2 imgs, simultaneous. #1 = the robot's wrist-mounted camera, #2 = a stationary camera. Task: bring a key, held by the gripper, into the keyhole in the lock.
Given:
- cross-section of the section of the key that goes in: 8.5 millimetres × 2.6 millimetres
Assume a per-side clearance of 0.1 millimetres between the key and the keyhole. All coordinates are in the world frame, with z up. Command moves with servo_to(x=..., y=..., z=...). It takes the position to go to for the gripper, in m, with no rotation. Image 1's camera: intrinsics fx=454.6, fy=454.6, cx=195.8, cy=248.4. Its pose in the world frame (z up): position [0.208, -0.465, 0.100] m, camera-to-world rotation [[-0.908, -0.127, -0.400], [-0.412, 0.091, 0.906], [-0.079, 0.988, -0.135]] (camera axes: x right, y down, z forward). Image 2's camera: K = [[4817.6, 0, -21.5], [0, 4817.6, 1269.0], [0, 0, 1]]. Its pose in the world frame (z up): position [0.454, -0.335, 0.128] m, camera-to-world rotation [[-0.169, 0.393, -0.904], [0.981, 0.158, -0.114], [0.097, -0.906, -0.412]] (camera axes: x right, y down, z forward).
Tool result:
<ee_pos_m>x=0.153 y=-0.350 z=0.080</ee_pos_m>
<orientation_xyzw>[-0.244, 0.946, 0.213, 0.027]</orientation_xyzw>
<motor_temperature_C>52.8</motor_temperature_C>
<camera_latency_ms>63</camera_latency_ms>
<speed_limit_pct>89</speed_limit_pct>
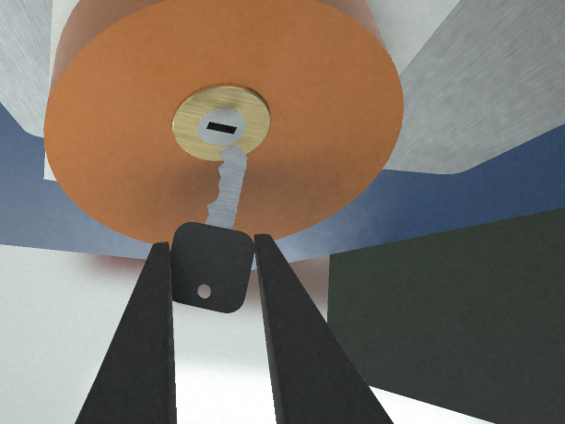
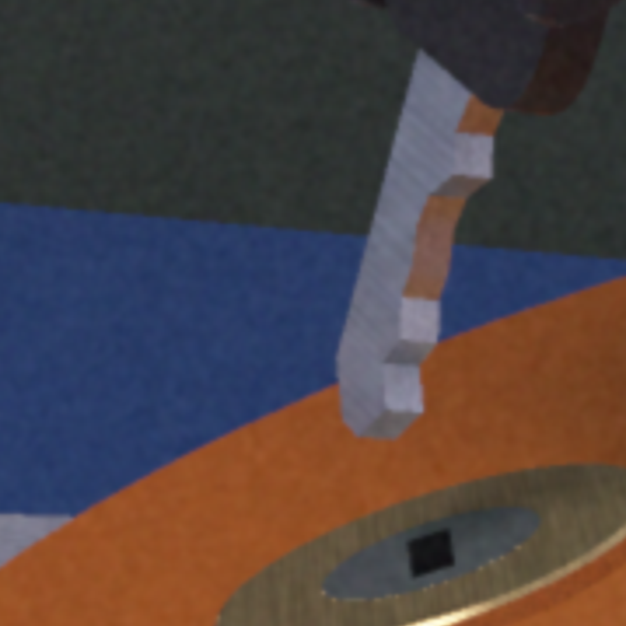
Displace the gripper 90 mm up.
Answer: servo_to(x=0.153, y=-0.350, z=0.170)
